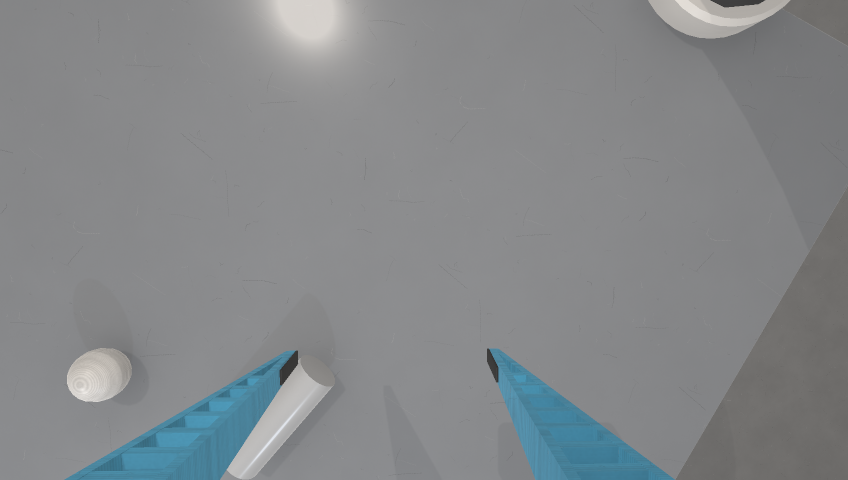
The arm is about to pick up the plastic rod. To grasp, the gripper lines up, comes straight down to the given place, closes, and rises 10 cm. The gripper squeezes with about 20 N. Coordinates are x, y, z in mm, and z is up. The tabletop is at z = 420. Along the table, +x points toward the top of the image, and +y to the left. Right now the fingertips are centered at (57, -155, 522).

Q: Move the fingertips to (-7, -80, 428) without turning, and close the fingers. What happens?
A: It's held firmly, and lifts cleanly.
